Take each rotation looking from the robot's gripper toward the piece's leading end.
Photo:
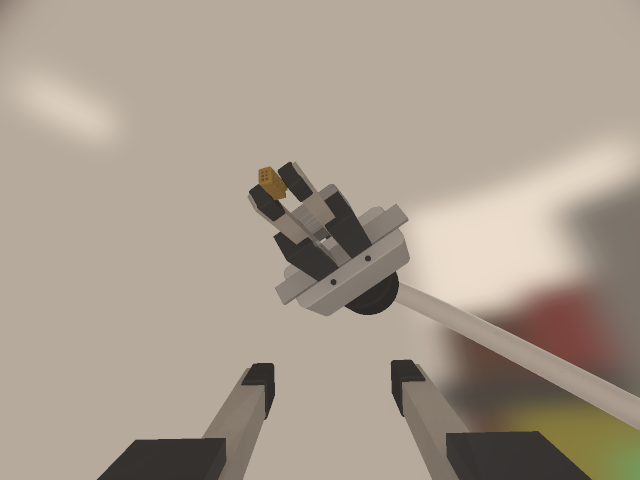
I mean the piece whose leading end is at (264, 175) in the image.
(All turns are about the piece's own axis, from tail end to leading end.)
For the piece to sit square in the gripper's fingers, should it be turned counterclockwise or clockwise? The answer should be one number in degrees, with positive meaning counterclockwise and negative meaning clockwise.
-25.7

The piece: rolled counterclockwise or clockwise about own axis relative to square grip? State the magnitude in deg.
Counterclockwise, 25.7°
